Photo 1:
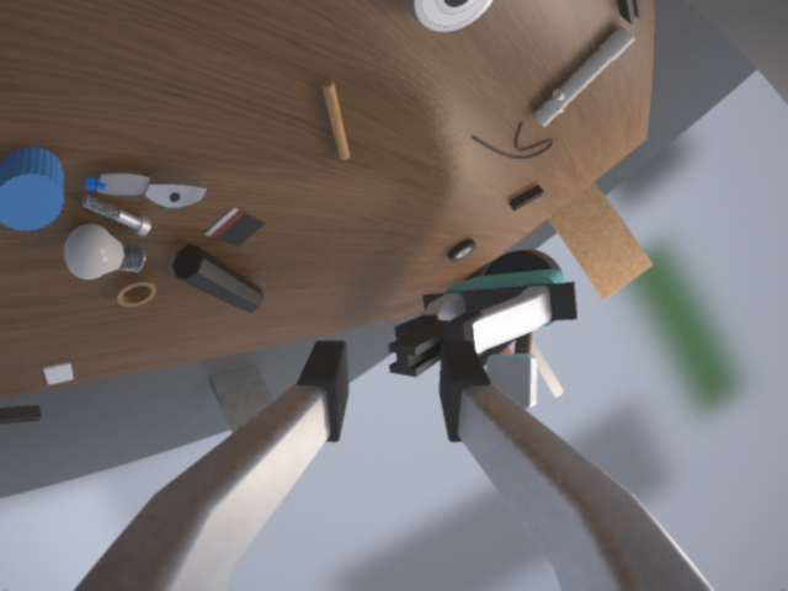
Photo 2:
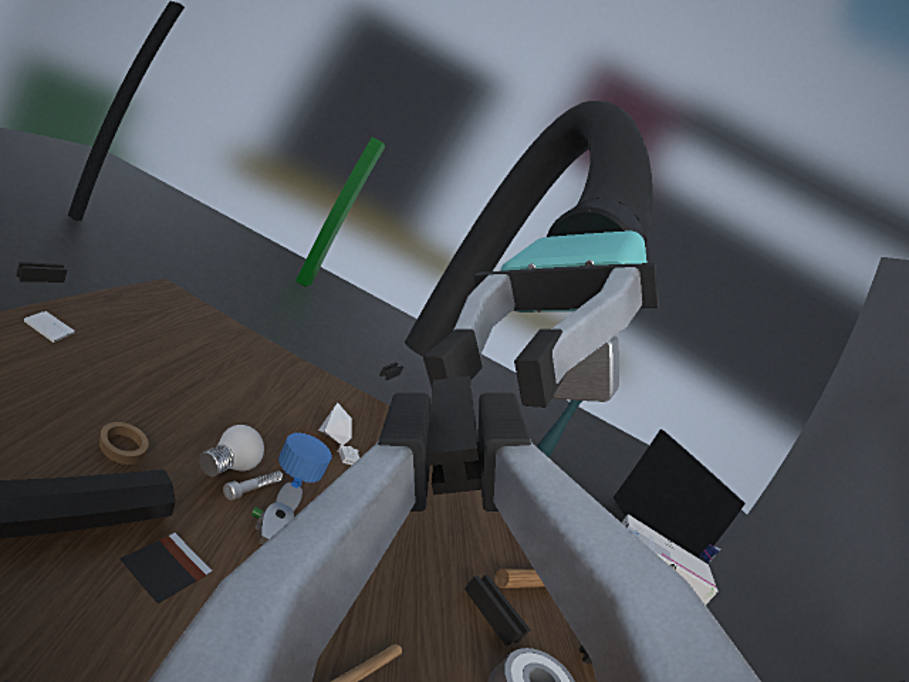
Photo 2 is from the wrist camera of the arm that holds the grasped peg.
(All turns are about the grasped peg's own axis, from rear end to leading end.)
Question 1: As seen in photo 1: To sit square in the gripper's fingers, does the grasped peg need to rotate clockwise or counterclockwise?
Counterclockwise
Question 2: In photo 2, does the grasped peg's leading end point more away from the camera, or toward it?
Away
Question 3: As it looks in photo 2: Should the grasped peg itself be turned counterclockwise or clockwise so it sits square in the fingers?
Clockwise
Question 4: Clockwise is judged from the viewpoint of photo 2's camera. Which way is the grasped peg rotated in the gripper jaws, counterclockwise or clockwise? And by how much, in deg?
8 deg counterclockwise
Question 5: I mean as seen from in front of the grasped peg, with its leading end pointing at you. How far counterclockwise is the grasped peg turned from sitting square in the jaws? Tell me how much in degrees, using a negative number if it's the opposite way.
-8
